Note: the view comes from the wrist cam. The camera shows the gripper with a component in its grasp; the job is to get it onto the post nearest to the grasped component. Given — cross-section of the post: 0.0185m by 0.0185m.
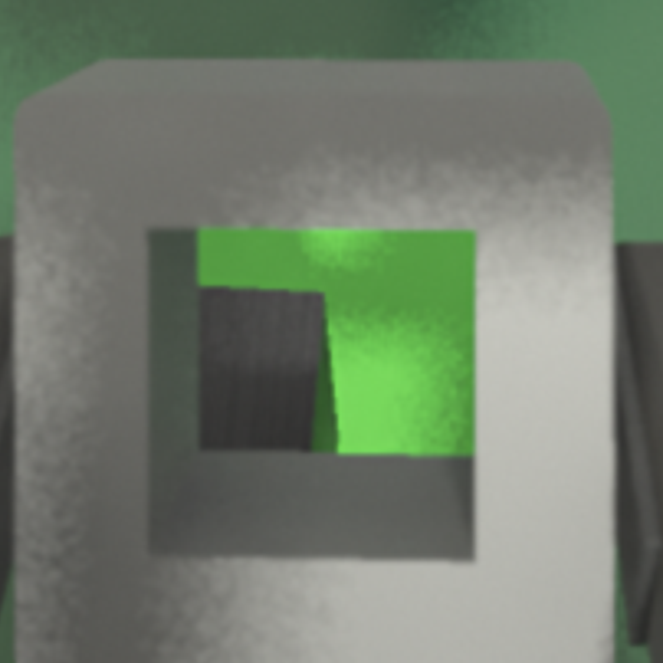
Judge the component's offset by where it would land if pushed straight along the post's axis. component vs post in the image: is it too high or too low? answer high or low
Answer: low
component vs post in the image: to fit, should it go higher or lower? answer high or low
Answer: high
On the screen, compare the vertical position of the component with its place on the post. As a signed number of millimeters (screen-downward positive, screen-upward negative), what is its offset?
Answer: +1.4 mm
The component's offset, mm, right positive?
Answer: 11.8 mm
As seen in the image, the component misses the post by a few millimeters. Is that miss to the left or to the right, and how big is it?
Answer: To the right, 11.8 mm
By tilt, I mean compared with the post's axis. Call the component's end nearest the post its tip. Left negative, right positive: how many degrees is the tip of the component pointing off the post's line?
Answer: 3°
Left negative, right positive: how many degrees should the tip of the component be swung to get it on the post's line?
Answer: -3°
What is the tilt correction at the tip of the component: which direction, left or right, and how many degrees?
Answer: Left, 3°
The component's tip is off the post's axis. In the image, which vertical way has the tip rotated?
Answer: Up
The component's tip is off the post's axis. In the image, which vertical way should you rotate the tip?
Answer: Down
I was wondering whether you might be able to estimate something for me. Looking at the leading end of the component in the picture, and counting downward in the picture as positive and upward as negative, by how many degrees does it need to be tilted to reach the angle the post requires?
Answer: +33°
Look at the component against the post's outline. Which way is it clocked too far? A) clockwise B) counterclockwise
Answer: B
